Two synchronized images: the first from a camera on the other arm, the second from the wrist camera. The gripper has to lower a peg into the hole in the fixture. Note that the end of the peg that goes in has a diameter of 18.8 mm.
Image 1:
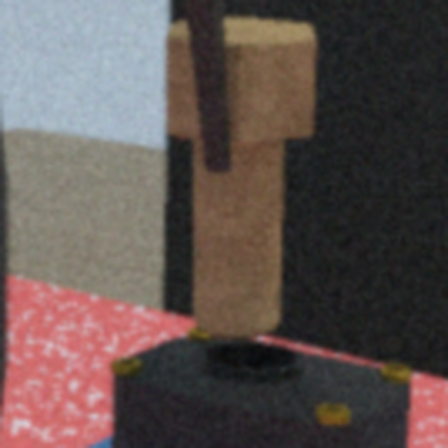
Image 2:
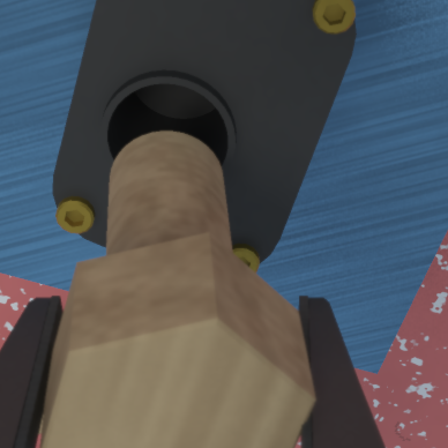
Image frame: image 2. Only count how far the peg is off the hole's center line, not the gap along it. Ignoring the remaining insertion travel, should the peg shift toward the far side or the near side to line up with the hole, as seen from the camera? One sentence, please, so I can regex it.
It should shift toward the near side.
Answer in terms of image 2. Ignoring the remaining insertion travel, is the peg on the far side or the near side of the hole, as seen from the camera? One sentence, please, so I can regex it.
It is on the far side.
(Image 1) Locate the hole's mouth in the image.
[252, 355]
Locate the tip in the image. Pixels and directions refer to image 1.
[236, 327]
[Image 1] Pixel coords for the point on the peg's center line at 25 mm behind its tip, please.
[237, 218]
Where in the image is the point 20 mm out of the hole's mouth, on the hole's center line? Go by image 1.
[255, 266]
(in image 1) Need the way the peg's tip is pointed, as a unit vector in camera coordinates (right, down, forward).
[-0.01, 0.95, 0.33]
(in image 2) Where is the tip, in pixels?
[166, 176]
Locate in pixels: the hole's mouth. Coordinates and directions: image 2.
[167, 140]
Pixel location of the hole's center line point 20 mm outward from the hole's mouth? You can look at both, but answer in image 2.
[157, 197]
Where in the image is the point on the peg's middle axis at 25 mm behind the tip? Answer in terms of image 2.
[169, 256]
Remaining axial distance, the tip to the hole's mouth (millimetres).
5.9 mm
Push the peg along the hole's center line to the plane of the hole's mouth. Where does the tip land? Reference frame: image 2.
[169, 160]
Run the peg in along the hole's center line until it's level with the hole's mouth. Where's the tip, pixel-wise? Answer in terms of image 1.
[235, 353]
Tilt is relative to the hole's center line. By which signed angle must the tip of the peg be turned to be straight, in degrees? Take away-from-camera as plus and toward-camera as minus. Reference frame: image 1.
-6°
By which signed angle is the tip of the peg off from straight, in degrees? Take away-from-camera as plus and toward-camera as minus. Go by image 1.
+6°
